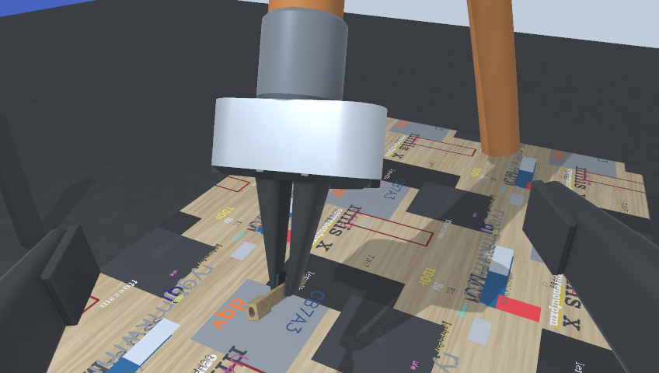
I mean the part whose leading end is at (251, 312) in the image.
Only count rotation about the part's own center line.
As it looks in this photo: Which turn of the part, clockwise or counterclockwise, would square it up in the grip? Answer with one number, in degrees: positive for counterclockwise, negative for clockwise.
-12

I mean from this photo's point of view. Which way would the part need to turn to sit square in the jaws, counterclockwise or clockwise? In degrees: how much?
clockwise, 12°

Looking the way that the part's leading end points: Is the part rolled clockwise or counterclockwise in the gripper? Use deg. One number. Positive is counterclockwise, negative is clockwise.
-12

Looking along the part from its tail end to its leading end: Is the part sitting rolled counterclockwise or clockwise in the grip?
clockwise
